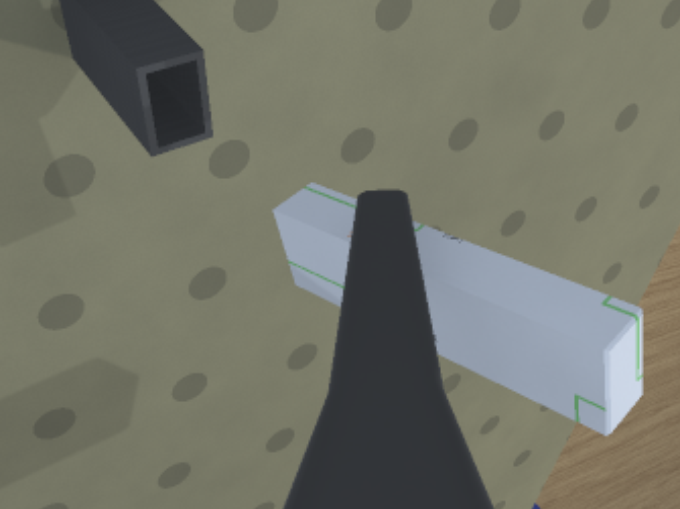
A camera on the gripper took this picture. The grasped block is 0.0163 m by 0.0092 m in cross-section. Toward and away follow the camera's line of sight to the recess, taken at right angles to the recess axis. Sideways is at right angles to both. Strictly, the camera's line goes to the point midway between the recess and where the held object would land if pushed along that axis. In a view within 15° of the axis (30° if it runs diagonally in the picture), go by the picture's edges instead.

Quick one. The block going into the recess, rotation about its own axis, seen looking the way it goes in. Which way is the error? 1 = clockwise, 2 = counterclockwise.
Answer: 2
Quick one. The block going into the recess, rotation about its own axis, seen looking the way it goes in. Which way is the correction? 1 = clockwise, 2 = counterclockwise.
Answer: 1
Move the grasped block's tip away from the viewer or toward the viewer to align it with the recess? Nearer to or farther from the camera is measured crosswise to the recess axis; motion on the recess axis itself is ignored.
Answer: away
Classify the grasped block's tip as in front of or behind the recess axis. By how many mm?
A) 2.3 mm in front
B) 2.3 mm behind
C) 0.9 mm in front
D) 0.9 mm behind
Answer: A
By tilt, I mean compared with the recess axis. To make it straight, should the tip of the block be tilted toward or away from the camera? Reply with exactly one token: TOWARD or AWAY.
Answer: TOWARD
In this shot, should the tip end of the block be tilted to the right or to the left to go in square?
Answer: It should be tilted to the right.
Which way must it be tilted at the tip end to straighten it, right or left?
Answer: right
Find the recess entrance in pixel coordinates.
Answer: [176, 104]
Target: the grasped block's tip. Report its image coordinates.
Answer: [301, 233]
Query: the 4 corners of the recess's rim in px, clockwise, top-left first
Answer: [145, 73], [196, 59], [205, 132], [158, 148]
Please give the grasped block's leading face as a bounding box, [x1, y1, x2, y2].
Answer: [273, 185, 327, 280]
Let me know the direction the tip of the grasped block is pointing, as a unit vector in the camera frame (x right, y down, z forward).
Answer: [-0.75, -0.32, 0.58]
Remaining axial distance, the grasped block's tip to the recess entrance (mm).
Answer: 51.5 mm
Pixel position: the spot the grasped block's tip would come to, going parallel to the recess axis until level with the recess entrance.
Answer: [175, 93]
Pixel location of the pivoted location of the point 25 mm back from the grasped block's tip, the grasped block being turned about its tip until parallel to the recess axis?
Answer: [381, 322]
